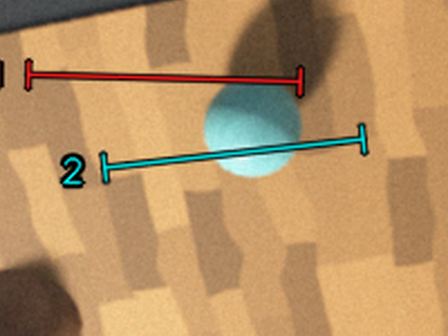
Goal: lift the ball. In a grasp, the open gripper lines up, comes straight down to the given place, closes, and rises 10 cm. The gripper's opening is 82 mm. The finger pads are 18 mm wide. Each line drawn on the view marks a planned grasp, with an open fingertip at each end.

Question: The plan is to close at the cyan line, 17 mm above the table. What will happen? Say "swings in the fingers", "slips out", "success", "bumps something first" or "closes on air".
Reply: success
